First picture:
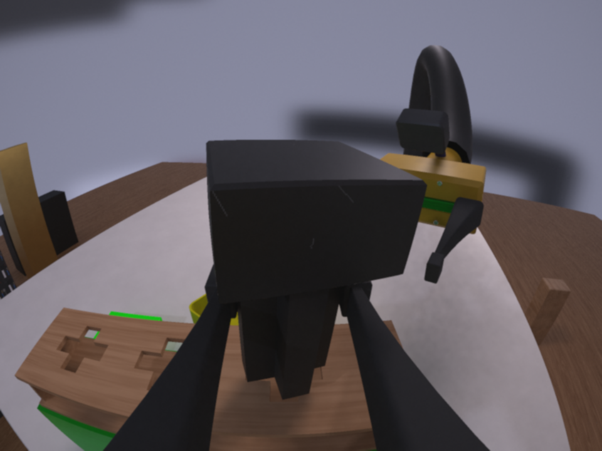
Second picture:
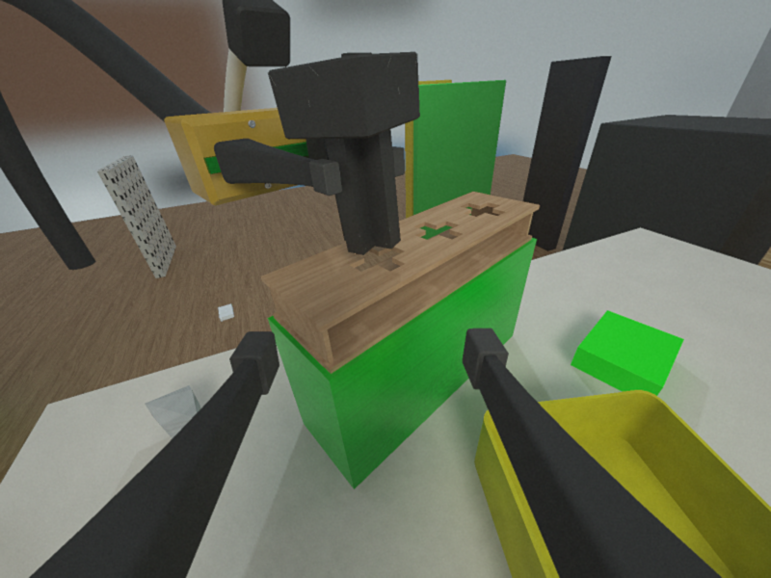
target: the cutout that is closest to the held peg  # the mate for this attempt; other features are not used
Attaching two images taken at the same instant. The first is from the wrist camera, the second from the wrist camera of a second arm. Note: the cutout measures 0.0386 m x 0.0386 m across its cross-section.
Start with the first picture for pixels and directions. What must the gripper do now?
Swing the held peg's back end 4 deg to the left, pivoting on its tip. Turn it 16 deg clockwise, as seen from its back end. Shift the held peg 5 mm away from the viewer. Then guide it straight in.
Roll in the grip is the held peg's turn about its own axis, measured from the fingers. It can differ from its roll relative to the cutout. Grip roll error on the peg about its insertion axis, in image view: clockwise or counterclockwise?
counterclockwise
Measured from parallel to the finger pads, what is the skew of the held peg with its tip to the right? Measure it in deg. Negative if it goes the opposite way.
-4
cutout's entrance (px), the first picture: (283, 370)
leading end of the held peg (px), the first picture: (283, 364)
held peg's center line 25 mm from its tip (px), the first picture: (285, 330)
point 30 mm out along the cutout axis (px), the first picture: (281, 331)
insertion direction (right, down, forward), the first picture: [-0.01, 0.90, 0.43]
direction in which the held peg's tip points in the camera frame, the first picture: [-0.08, 0.90, 0.44]
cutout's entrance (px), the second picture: (378, 257)
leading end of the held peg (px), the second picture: (371, 240)
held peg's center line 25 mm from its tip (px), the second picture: (366, 204)
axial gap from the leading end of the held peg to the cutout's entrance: 11 mm
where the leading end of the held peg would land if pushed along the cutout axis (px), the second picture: (373, 255)
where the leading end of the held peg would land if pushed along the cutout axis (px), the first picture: (284, 377)
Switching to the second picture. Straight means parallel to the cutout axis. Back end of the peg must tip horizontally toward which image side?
Right
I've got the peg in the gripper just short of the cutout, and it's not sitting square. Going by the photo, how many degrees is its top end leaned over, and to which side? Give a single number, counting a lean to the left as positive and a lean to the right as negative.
4°
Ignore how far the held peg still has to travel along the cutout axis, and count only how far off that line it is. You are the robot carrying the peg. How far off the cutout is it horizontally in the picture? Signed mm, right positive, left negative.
-3 mm
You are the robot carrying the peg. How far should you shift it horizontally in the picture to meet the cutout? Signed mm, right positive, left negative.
+3 mm
